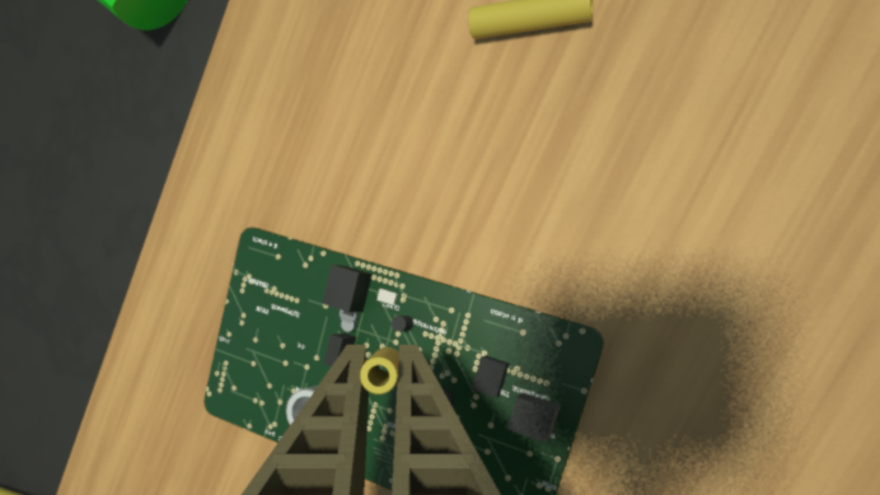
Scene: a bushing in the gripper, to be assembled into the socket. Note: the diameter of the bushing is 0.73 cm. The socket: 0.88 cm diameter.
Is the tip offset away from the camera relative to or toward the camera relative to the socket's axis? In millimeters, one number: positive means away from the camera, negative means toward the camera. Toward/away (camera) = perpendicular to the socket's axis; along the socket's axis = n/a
-27.7
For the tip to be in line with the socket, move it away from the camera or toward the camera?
away
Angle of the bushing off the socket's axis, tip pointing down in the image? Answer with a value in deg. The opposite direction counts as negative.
-5
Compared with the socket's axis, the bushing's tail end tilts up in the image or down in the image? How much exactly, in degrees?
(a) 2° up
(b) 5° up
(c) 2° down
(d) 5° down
d
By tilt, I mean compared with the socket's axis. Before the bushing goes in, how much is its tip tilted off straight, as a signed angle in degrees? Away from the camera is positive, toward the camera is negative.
+19°
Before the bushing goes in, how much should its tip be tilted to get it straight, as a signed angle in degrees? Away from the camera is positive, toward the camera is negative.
-19°
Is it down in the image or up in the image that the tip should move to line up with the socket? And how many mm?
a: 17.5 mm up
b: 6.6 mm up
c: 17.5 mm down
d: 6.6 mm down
d
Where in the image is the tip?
[387, 362]
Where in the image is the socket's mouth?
[306, 412]
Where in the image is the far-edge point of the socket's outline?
[292, 416]
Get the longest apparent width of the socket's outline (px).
34
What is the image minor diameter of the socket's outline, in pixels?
29
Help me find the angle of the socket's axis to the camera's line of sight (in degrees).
32
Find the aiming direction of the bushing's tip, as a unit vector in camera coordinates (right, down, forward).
[0.00, -0.05, 1.00]
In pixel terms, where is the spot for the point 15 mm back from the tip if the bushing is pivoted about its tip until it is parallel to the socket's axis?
[360, 368]
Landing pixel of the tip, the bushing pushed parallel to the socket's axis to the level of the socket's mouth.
[393, 360]
